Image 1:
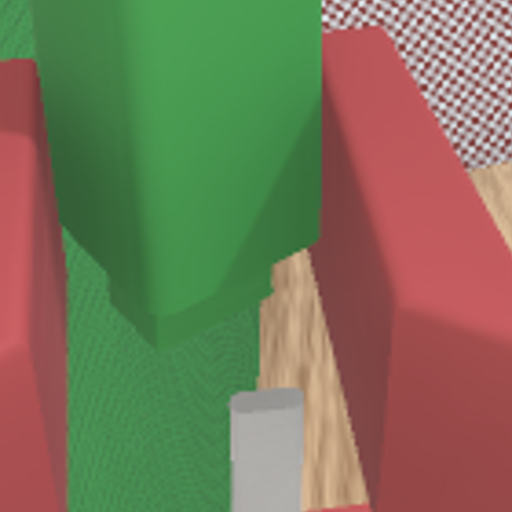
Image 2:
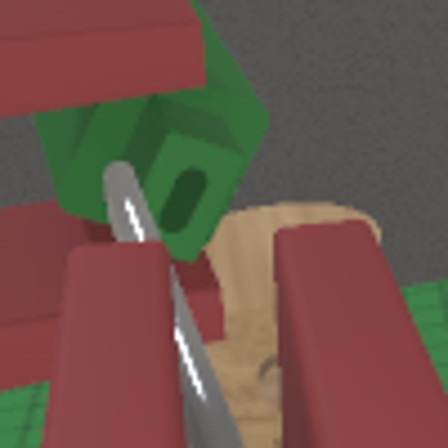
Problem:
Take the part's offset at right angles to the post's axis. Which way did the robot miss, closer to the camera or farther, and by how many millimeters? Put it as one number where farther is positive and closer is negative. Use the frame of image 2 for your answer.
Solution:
+6.7 mm
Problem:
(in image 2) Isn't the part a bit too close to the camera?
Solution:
No
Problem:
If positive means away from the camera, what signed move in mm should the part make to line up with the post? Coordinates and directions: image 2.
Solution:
-6.7 mm
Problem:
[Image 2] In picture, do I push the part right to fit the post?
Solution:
No
